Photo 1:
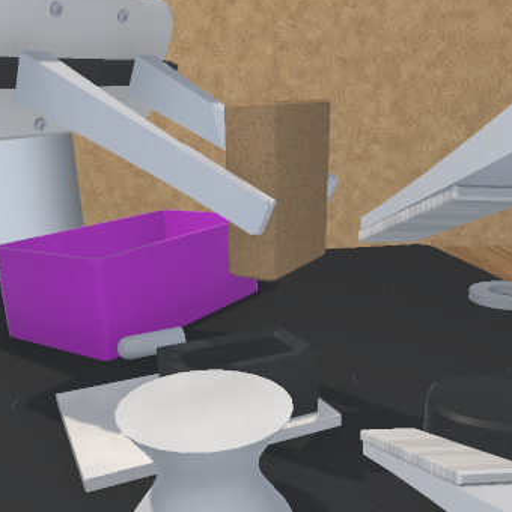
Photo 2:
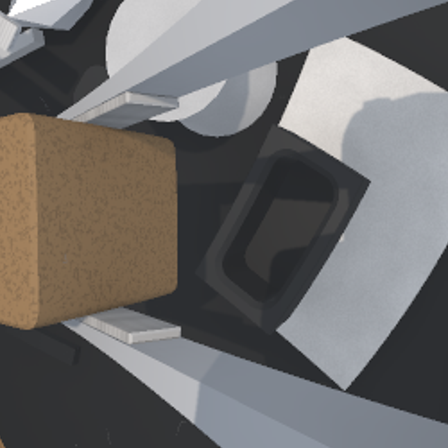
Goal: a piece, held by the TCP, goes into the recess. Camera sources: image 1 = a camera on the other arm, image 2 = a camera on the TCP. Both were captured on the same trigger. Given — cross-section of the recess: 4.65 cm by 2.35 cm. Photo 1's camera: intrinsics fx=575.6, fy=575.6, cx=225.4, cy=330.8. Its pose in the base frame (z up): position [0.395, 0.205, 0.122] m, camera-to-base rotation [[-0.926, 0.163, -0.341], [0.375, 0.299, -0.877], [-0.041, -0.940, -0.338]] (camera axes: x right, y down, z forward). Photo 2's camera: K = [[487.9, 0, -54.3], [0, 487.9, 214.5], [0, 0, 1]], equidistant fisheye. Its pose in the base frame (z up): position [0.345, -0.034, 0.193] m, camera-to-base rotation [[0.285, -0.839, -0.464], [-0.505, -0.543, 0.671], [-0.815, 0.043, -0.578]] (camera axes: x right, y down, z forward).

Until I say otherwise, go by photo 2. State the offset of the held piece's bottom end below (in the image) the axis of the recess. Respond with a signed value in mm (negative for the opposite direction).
-10.1
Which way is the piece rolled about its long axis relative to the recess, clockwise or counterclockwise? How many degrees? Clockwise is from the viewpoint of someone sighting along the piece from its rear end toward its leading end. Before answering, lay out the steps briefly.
Across its leading end, its midline runs from x=147, y=144 to x=149, y=288
Matched to the recess, that would run from x=181, y=152 to x=119, y=274
So it's rolled about 33° counterclockwise
Answer: 33° counterclockwise
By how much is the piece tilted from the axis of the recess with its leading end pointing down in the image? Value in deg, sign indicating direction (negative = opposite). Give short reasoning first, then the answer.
Leading end at x=150, y=216
50 mm back along its center line: x=18, y=221
If it were straight, that would be at x=23, y=227
The difference has a component of 7.1 px up in the image
At about 4.9 px/mm, that's 7.1 / 4.9 = 1.4 mm
Its rear end leans asin(1.4 / 50) = 2° that way, so its leading end points down in the image
Answer: 2
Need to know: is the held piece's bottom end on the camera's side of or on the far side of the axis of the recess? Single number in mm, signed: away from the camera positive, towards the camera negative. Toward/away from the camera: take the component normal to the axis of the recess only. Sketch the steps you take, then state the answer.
Photo 2: leading end at x=150, y=216, recess at x=275, y=231
Photo 1: leading end at x=279, y=264, recess at x=235, y=348
Let g be the gap along the axis, d the offset away from photo 2's camera, and s the offset downward in photo 2
s ≈ -10.1 mm
In photo 2 it looks 33.1 mm out along the axis: 0.28 g + 0.95 d + 0.1 s = 33.1
In photo 1 it looks 29.8 mm out along the axis: 0.93 g - 0.16 d + 0.33 s = 29.8
Solving: g = 39.8 mm, d = 24.2 mm
Answer: 24.2
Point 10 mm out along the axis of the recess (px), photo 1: x=235, y=325
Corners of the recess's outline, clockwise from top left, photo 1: x=174, y=349, x=272, y=330, x=298, y=347, x=192, y=368
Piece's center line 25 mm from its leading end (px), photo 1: x=279, y=193
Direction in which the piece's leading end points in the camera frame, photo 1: [0.03, 0.93, 0.37]
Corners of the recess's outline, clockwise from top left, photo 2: x=279, y=148, x=339, y=186, x=265, y=311, x=214, y=269
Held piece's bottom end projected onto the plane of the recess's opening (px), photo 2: x=207, y=211
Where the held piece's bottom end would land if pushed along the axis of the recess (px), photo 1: x=280, y=365
